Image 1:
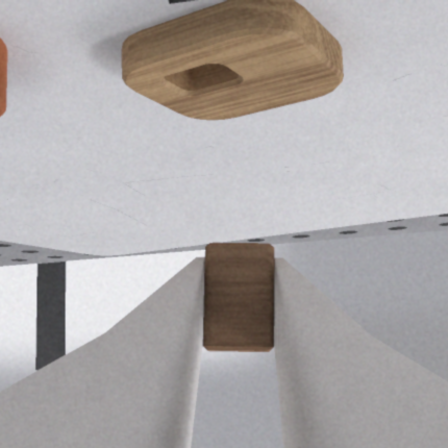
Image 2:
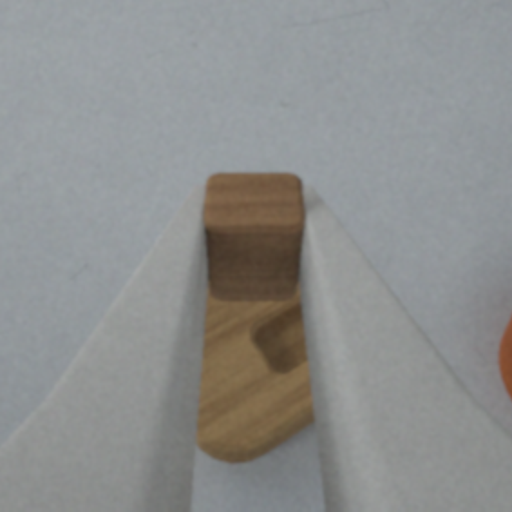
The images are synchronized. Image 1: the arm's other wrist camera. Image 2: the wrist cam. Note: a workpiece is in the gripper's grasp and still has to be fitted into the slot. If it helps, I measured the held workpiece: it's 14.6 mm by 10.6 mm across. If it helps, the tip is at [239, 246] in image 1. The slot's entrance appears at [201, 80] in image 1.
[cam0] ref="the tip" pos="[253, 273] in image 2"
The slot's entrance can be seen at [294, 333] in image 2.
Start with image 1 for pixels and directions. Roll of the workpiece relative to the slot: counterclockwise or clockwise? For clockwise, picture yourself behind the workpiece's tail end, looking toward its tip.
clockwise
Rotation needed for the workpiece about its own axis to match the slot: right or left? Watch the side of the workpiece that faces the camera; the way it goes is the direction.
left
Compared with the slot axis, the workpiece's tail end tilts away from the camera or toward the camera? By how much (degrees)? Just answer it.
toward, 2 deg
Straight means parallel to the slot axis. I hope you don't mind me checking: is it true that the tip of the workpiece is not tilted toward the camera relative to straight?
Yes
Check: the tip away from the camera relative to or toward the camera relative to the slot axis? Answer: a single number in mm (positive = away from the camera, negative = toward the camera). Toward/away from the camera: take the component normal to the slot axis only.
-10
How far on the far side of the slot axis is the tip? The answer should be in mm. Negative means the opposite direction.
-10
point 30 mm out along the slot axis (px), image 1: [204, 203]
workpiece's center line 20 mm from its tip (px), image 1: [238, 340]
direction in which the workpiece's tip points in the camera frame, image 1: [0.01, -0.98, 0.18]
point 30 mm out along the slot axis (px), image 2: [295, 261]
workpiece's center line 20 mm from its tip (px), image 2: [254, 207]
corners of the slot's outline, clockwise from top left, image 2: [249, 330], [309, 294], [340, 337], [278, 376]
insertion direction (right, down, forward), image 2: [0.05, 0.72, 0.69]
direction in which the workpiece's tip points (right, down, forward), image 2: [0.00, 0.70, 0.72]
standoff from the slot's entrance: 42 mm
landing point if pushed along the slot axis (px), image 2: [260, 377]
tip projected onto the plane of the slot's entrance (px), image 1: [233, 62]
